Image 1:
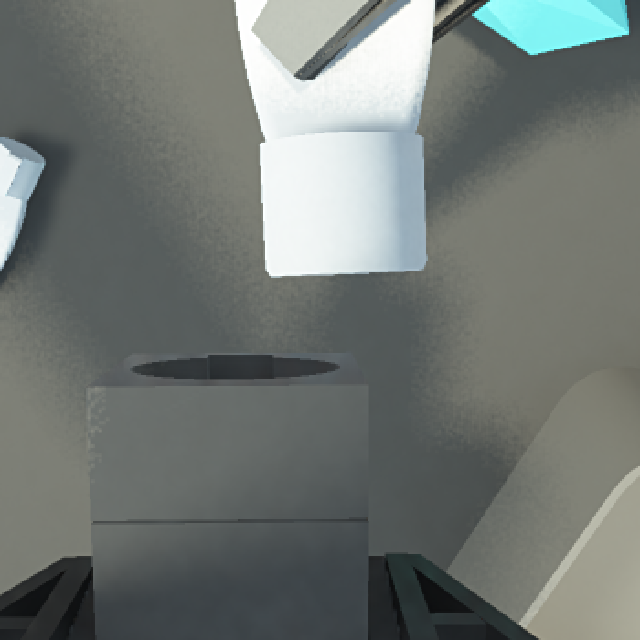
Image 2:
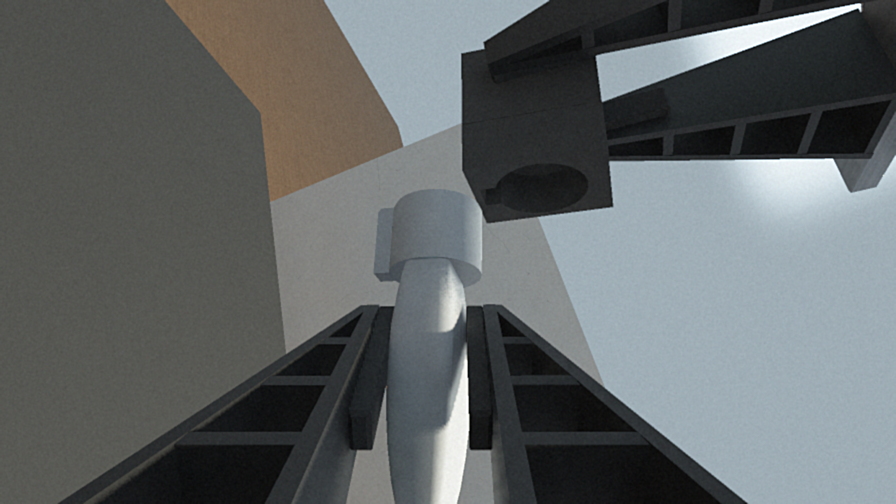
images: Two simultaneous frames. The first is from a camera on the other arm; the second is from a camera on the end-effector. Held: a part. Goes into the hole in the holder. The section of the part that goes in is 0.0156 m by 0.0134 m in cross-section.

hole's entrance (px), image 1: (235, 367)
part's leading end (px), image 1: (346, 273)
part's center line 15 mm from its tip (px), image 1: (339, 87)
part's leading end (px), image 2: (437, 209)
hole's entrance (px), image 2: (541, 189)
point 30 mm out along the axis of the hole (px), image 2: (554, 371)
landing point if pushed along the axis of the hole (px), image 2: (438, 174)
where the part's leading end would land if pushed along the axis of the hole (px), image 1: (346, 348)
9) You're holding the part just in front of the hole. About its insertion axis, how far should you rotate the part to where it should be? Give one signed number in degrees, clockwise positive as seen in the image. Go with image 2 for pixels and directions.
-4°
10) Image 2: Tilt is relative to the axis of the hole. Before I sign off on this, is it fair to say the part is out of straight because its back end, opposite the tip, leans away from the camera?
Yes
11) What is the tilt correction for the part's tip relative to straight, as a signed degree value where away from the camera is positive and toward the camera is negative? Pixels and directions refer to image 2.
+3°
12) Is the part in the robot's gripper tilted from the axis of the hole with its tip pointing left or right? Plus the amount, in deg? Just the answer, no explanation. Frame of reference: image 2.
right, 2°
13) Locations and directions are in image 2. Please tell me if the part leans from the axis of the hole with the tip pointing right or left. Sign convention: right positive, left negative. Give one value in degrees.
2
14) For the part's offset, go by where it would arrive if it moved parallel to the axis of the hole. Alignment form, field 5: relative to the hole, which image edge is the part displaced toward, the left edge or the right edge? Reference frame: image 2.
Left edge
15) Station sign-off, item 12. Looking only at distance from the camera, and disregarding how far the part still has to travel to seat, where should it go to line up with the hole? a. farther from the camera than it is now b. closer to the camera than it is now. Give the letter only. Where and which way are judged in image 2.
a
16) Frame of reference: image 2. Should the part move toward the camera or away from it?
away
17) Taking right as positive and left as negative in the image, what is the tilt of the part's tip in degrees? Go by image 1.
2°
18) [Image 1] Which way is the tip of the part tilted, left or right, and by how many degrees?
Right, 2 degrees
